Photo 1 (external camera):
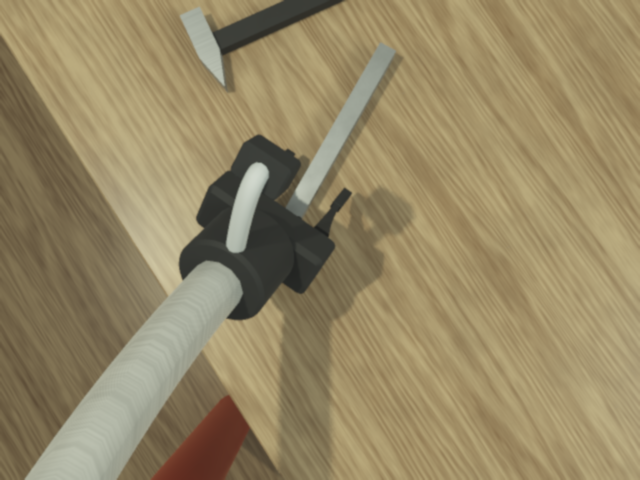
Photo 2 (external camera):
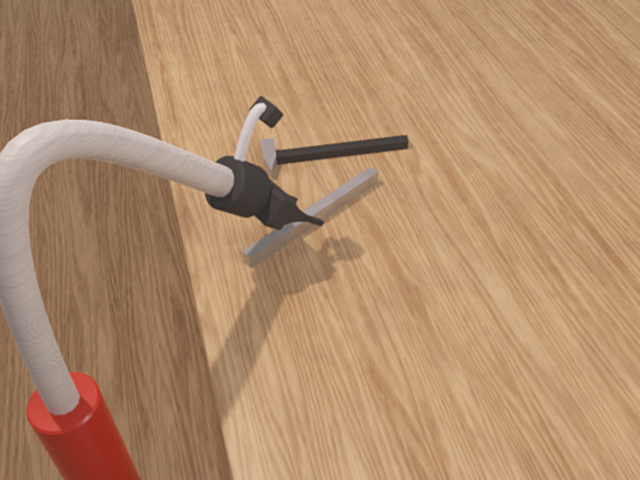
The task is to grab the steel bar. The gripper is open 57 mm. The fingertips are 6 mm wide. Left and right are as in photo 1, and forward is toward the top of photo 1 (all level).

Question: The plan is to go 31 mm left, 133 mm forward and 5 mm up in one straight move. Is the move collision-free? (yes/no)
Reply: yes
